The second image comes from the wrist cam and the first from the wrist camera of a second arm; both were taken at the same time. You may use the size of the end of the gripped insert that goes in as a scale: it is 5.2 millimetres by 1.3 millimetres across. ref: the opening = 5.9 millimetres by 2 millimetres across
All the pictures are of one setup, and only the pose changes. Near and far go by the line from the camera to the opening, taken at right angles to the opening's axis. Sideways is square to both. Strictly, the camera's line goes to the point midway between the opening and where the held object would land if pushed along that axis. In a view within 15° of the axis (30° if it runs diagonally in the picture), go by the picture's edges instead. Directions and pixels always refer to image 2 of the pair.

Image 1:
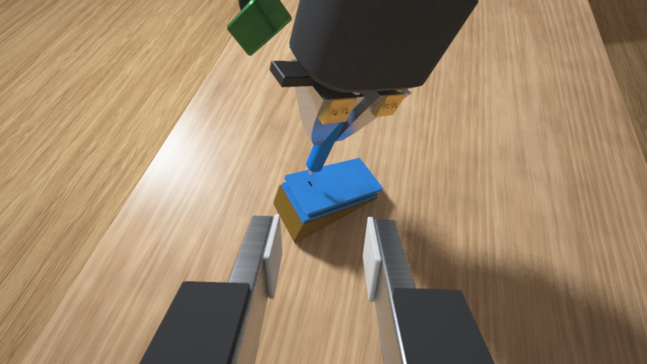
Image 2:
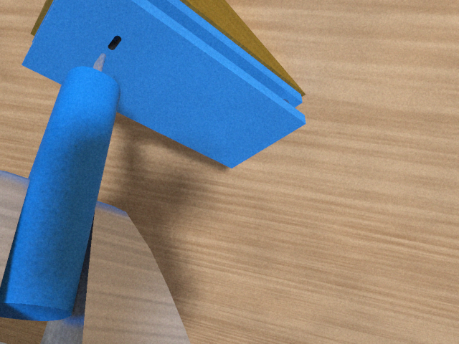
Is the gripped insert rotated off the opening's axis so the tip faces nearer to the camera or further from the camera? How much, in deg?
0 degrees
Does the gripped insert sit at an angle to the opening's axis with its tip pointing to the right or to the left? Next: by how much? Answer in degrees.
0 degrees
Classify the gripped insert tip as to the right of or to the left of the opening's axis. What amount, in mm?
2 mm left
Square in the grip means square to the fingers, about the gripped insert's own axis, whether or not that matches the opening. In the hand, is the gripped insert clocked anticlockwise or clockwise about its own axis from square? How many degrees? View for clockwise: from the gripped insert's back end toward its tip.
1 degree anticlockwise
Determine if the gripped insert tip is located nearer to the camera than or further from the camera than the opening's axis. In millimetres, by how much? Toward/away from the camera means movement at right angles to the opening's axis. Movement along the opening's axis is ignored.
3 mm nearer
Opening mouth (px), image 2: (114, 43)

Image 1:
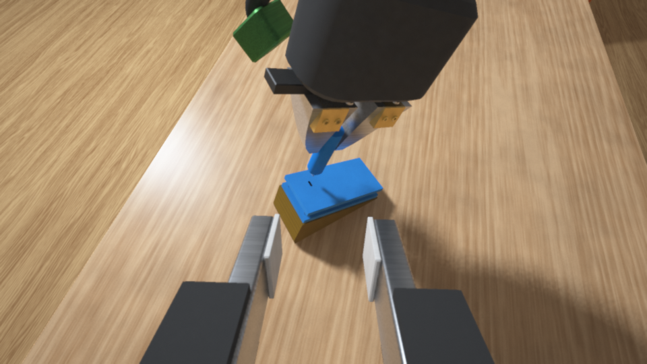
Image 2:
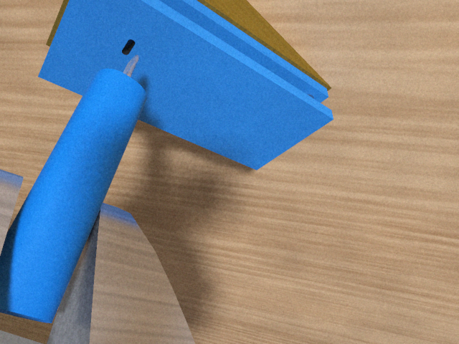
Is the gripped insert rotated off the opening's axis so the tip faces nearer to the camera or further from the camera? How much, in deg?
6 degrees nearer
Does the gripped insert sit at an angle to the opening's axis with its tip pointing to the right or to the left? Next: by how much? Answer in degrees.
10 degrees right
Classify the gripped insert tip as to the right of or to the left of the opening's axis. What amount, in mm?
2 mm right
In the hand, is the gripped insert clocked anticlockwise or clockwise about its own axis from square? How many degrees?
1 degree anticlockwise
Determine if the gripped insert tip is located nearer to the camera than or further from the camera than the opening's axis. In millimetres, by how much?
3 mm nearer
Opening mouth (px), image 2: (128, 47)

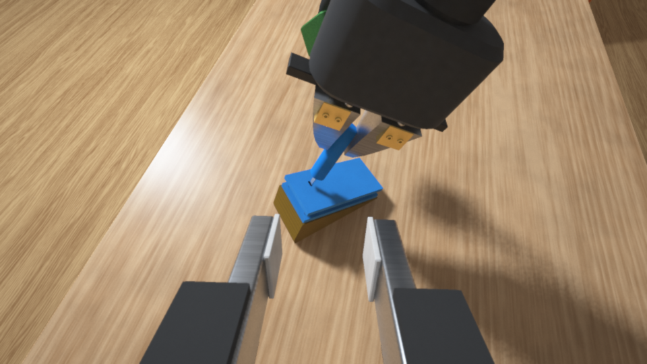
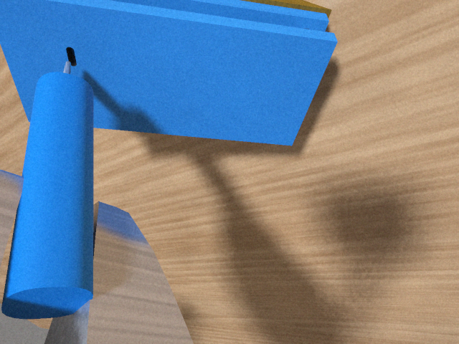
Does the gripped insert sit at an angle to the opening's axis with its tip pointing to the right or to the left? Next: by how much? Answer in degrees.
10 degrees left
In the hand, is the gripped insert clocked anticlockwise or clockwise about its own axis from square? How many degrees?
12 degrees anticlockwise
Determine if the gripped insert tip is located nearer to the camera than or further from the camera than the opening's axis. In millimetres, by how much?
2 mm further
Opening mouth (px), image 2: (71, 56)

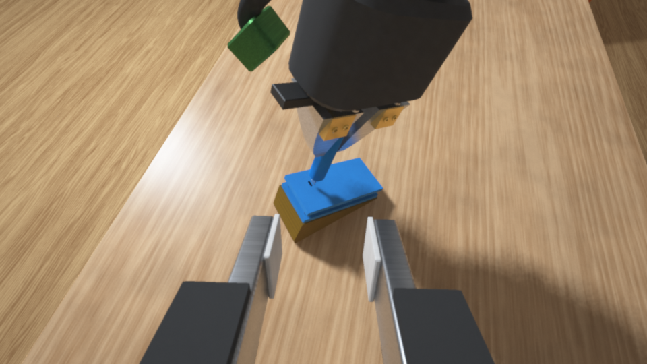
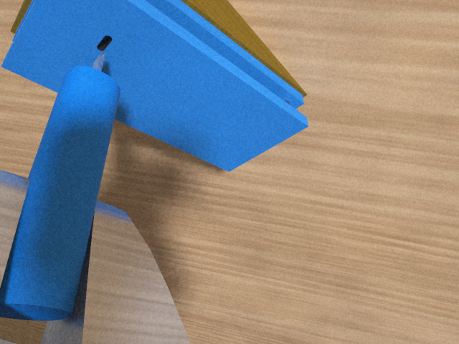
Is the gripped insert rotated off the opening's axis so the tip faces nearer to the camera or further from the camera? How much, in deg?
1 degree further
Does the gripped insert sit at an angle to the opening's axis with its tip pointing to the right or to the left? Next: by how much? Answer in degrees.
2 degrees right
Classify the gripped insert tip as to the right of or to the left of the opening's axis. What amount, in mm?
0 mm
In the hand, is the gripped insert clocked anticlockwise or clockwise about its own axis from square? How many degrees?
0 degrees
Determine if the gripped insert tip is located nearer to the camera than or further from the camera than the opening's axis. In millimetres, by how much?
2 mm further
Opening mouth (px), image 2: (104, 43)

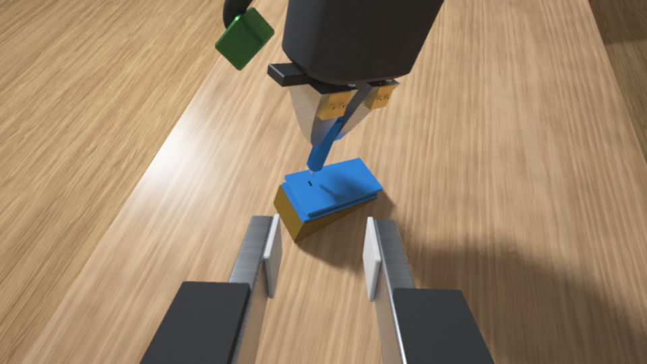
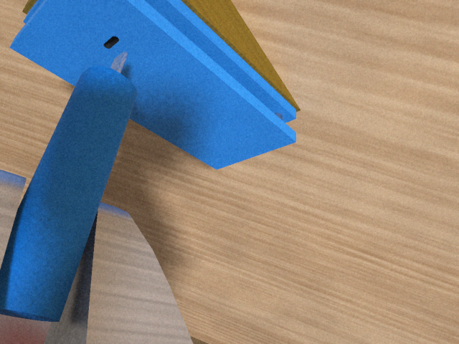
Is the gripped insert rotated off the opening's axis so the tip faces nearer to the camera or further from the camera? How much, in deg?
1 degree further
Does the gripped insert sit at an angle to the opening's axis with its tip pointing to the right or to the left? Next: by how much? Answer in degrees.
3 degrees right
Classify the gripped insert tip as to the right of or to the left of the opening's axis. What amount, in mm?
3 mm right
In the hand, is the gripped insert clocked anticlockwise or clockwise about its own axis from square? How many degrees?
8 degrees clockwise
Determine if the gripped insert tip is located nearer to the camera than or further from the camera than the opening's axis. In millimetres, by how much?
4 mm nearer
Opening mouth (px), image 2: (111, 42)
